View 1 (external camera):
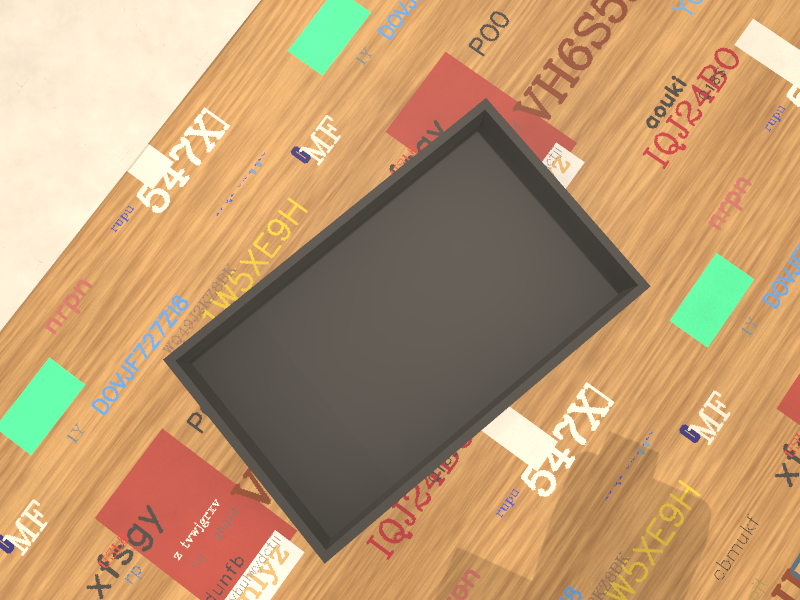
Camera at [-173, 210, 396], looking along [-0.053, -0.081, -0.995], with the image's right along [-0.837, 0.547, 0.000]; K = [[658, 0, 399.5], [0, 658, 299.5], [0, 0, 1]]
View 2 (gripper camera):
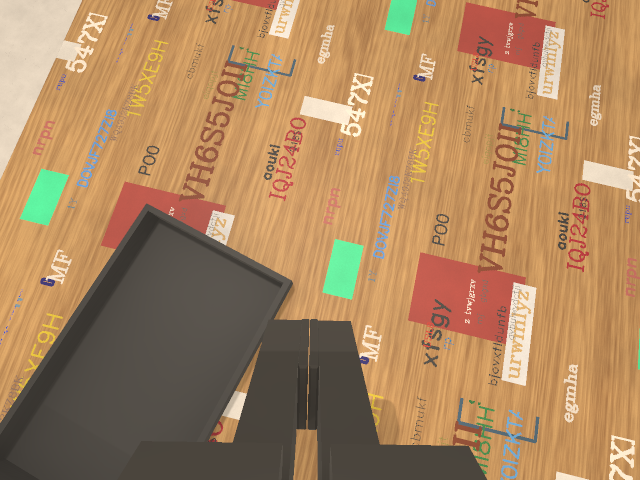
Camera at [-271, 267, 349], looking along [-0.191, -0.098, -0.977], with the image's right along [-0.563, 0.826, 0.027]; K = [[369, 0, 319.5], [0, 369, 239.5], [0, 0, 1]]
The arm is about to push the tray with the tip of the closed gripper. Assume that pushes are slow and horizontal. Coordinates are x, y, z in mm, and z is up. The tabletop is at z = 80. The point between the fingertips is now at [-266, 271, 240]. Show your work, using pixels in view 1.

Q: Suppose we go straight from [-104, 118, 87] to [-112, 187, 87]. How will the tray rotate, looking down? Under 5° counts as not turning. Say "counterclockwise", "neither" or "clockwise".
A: Center of mass: [407, 324]
Path: [172, 281] to [262, 393]
Looking along the push, its line passes 72 mm right of the center of mass.
Pushing on the right turns it counterclockwise.
Answer: counterclockwise
